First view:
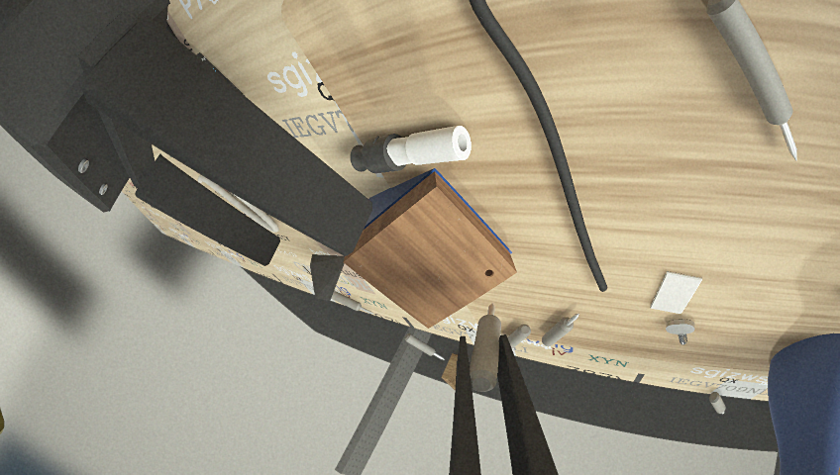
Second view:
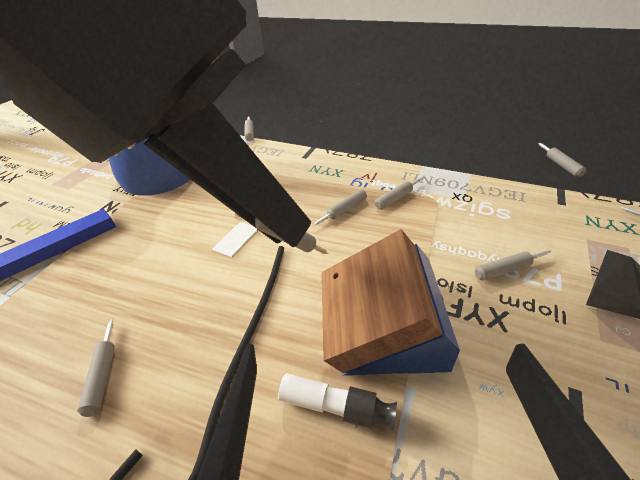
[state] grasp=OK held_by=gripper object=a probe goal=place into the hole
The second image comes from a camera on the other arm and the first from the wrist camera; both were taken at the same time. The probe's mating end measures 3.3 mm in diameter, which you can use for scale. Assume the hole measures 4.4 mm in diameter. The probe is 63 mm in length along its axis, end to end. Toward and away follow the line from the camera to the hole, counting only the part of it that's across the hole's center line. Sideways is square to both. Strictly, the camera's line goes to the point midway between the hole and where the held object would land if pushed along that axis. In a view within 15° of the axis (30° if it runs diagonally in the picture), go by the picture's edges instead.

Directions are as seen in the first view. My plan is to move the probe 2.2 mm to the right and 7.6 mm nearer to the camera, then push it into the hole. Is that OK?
No. Swing the probe's rear end 9 degrees to the right and 19 degrees further from the camera, pivoting on its tip. Then make that move, and slide it straight in.
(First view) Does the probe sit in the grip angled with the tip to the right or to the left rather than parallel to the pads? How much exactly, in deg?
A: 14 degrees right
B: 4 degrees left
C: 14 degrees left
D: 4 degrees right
A
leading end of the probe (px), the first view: (492, 303)
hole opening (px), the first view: (489, 273)
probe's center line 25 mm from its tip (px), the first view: (489, 328)
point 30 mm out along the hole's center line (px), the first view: (499, 313)
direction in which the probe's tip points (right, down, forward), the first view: [0.24, -0.29, 0.93]
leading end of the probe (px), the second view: (328, 253)
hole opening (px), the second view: (335, 275)
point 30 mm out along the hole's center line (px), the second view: (306, 250)
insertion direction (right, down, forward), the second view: [0.62, 0.58, 0.54]
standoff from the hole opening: 14.3 mm
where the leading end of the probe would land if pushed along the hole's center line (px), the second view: (341, 265)
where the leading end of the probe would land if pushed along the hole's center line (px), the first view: (487, 284)
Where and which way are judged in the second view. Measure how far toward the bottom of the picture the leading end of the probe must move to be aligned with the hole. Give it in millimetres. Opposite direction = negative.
7.5
